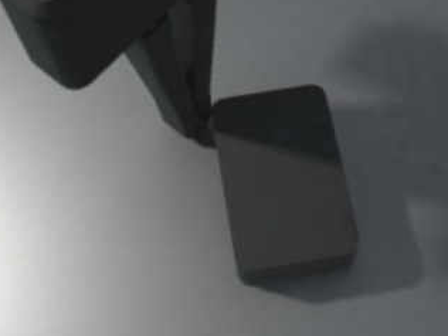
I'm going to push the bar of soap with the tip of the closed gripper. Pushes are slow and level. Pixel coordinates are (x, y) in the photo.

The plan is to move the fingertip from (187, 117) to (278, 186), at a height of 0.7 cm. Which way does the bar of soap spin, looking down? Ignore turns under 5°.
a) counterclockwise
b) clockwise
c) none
b
